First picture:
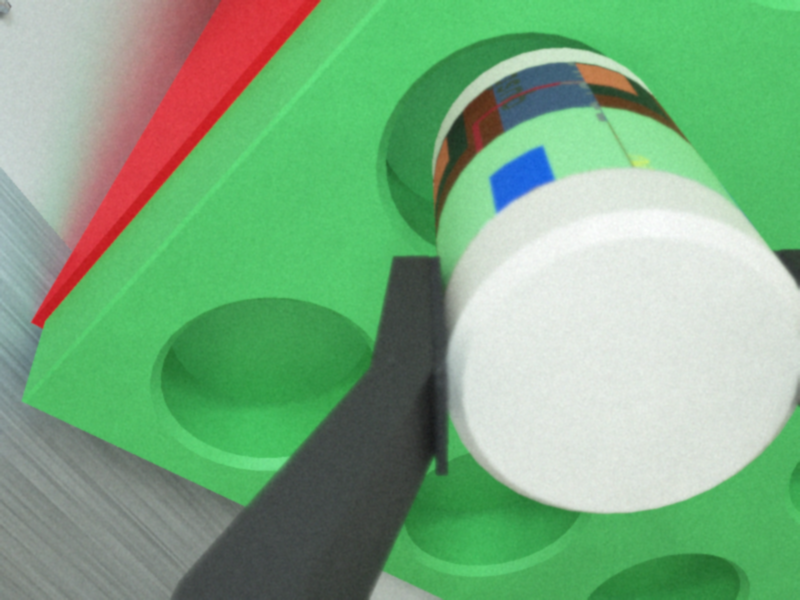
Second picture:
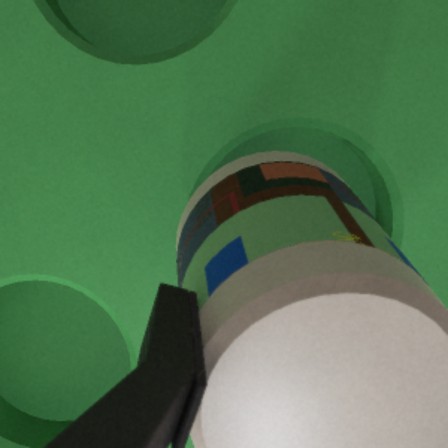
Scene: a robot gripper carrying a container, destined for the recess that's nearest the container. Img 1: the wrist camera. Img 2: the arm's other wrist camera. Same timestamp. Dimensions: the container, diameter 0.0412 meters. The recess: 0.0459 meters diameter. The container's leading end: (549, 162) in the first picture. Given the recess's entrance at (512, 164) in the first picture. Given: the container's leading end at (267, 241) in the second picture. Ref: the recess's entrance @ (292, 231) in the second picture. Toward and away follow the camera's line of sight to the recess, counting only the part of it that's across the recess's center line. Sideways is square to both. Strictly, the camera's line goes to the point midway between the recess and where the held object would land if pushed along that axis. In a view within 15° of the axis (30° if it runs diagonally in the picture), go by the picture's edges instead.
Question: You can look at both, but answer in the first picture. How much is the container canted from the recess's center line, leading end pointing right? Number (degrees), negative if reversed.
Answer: +2
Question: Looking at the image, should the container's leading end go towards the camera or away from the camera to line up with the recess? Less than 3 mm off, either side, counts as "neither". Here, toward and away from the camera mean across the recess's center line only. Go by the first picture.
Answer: neither
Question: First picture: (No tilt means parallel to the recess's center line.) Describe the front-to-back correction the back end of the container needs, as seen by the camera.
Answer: Leaning away from the camera
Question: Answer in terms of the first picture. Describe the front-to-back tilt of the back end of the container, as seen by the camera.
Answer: Leaning toward the camera
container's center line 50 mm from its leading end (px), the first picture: (599, 303)
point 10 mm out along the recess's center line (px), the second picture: (297, 239)
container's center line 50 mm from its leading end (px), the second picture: (308, 349)
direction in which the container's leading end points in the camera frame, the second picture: [0.01, -0.49, 0.87]
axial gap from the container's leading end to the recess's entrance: 5.1 mm
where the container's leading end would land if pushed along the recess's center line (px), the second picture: (266, 237)
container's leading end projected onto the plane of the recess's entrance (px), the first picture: (542, 148)
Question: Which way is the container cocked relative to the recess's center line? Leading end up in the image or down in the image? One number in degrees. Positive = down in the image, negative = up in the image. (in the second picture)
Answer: -10
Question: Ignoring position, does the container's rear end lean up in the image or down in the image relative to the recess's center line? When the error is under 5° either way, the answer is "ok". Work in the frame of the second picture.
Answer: down
